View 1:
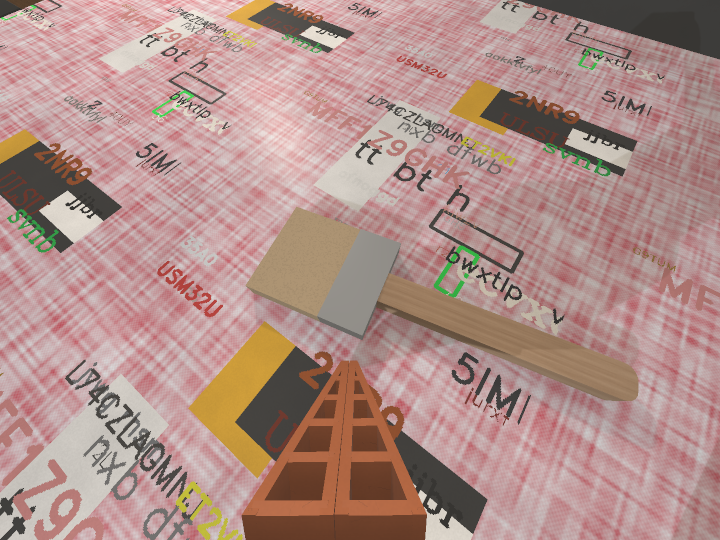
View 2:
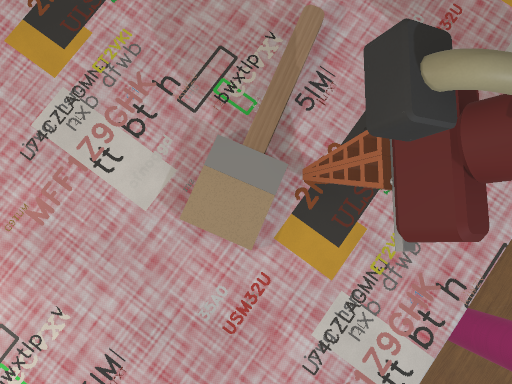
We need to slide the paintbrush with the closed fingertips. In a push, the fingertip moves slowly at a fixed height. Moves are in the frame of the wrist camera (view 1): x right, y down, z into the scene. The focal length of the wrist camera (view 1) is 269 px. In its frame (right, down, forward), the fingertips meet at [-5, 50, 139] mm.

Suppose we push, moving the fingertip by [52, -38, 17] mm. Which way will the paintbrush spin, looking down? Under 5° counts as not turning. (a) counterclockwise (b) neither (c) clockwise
a
